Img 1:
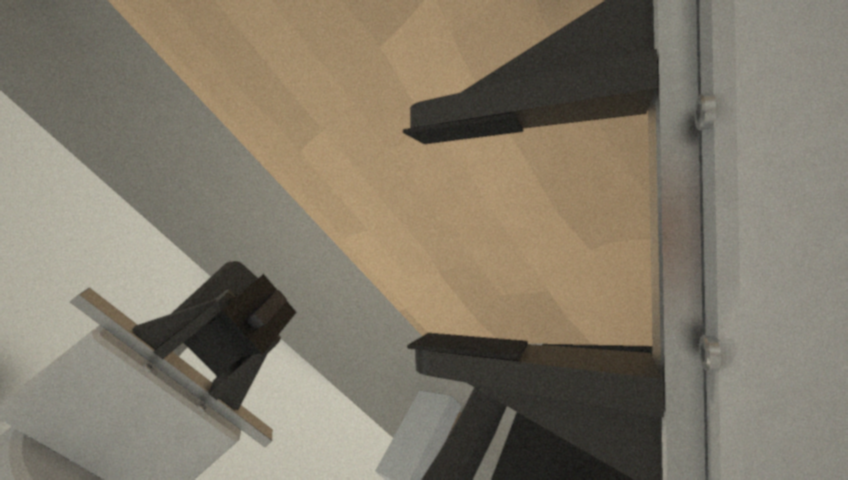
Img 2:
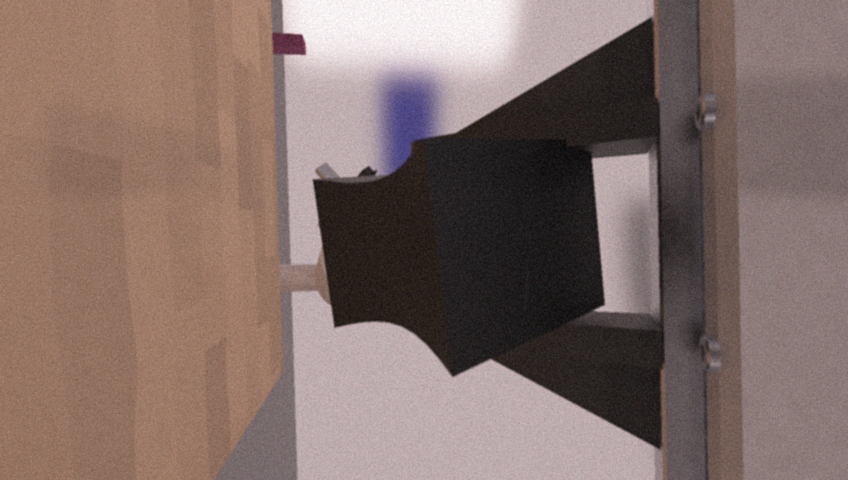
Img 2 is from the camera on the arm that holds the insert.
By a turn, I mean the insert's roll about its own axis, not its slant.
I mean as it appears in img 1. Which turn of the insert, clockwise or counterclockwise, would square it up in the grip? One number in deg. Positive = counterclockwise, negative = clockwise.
7
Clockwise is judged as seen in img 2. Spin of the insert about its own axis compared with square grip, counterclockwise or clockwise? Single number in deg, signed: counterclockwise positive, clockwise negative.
7
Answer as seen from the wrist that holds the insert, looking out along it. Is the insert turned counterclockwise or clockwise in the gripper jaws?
counterclockwise
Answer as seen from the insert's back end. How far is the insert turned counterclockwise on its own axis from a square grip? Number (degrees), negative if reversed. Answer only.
7
